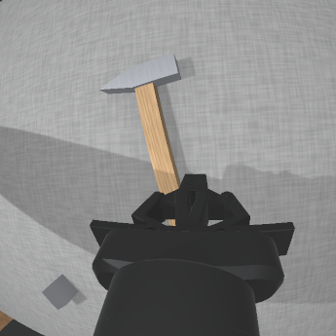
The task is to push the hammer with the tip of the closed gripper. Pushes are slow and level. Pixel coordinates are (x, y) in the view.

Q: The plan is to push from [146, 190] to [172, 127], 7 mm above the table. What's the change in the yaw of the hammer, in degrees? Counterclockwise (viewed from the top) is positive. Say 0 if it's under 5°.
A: 33
